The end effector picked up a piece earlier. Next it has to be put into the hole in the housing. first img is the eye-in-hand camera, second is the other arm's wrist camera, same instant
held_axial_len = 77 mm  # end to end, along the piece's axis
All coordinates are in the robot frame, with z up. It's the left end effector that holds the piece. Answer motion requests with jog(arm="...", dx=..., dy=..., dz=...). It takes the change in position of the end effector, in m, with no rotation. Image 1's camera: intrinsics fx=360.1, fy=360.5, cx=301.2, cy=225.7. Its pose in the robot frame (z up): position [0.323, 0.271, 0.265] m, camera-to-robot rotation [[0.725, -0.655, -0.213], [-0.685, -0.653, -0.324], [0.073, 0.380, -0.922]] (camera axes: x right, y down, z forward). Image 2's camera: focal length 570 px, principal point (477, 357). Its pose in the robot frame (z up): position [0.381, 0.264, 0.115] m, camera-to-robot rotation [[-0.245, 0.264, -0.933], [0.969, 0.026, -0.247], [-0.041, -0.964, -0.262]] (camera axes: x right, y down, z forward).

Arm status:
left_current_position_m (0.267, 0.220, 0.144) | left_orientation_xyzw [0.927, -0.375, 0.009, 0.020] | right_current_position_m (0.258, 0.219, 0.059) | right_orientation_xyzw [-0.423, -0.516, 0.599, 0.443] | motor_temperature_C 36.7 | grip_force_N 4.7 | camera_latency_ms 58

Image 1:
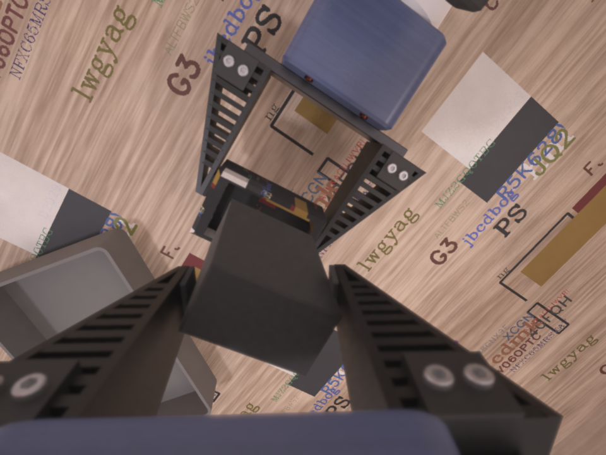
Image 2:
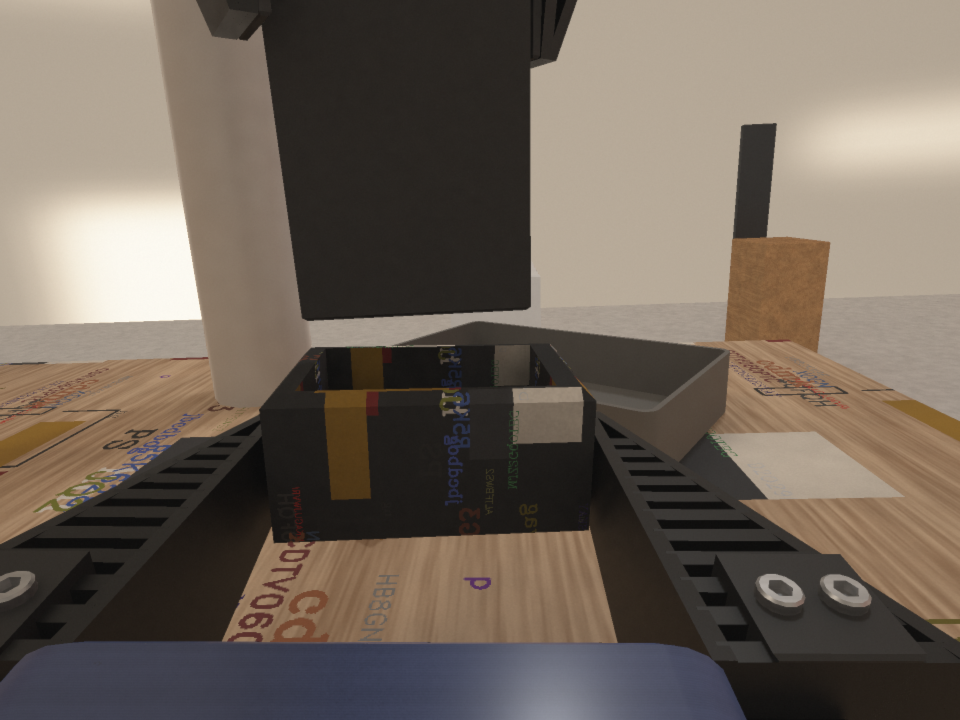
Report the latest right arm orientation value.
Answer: [-0.423, -0.516, 0.599, 0.443]
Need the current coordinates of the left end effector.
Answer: (0.267, 0.220, 0.144)
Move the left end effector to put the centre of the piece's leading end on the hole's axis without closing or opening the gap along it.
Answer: jog(arm="left", dx=-0.002, dy=0.001, dz=0.000)
